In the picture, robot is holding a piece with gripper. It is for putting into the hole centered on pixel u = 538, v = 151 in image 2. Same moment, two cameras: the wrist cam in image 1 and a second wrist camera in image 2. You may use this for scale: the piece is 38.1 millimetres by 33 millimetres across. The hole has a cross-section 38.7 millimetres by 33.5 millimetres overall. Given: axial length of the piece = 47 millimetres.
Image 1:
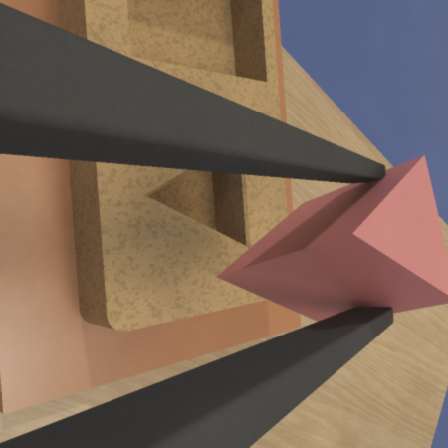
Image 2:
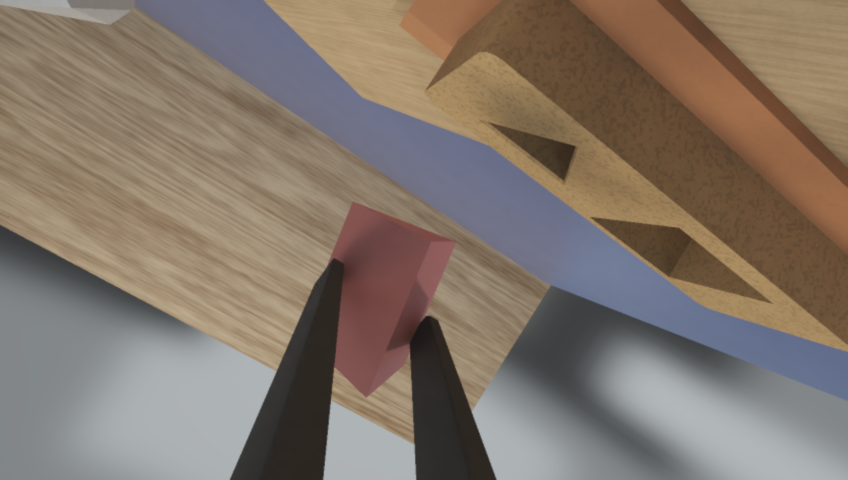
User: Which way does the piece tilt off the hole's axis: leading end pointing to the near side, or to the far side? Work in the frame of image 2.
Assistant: near side

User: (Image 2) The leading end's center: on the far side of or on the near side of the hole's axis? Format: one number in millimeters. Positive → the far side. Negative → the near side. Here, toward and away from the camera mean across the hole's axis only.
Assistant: -12.9

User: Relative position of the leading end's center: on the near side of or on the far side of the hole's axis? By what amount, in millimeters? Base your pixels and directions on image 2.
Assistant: near side, 12.9 mm

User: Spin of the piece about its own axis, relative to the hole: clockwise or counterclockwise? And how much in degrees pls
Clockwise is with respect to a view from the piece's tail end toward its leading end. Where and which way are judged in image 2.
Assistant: clockwise, 1°

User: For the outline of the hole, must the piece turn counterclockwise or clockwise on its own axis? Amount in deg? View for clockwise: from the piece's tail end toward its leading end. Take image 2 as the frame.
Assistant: counterclockwise, 1°

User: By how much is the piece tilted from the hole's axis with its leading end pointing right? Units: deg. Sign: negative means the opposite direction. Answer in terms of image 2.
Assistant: -10

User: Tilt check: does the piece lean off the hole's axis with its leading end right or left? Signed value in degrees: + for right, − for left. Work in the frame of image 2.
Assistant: -10

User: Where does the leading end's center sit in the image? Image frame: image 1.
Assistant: (285, 267)

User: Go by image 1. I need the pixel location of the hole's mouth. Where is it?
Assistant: (215, 194)

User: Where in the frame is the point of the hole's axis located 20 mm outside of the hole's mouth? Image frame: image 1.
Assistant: (248, 190)

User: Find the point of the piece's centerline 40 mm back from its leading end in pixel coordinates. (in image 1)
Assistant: (393, 235)

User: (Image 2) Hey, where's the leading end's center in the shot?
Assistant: (413, 227)

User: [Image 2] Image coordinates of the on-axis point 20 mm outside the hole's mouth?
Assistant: (507, 201)

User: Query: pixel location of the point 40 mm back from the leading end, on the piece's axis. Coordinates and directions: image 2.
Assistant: (365, 343)

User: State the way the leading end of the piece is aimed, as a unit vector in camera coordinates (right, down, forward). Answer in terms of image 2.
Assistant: [0.38, -0.92, -0.09]

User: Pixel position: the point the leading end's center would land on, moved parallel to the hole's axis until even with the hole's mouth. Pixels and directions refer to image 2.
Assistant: (491, 106)

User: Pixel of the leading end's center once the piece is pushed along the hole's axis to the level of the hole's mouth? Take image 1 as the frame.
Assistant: (204, 264)
